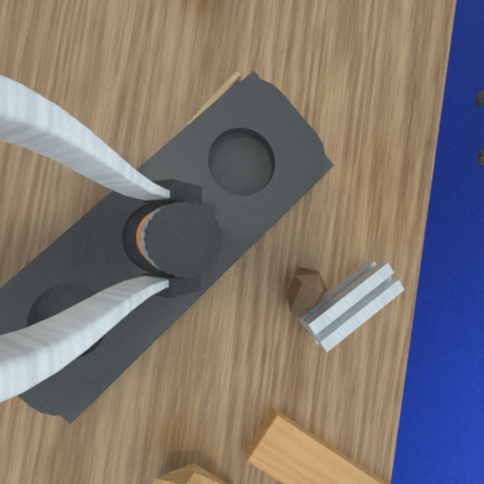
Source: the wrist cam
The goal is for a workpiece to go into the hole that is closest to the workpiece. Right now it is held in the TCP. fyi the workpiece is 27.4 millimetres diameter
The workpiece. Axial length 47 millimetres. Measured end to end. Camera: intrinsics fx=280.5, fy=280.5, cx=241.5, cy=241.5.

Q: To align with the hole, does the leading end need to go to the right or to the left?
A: left

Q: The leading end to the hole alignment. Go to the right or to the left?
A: left
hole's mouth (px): (160, 237)
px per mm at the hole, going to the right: 2.1
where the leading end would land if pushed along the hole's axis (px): (166, 237)
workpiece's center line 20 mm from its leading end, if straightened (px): (160, 236)
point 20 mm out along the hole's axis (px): (154, 236)

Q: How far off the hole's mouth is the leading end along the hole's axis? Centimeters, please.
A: Hard to tell from nearly end-on: about 0 to 1.5 cm. A side view would help.

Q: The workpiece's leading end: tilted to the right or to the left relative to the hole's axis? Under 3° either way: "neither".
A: left

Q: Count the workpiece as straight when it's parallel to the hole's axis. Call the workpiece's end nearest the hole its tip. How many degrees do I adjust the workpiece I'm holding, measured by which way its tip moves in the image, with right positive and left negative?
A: 14°
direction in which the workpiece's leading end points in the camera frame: [-0.40, -0.03, 0.91]
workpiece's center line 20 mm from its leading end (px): (172, 238)

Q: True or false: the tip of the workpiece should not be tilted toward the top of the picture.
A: True
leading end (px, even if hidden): (165, 237)
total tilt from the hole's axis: 14°
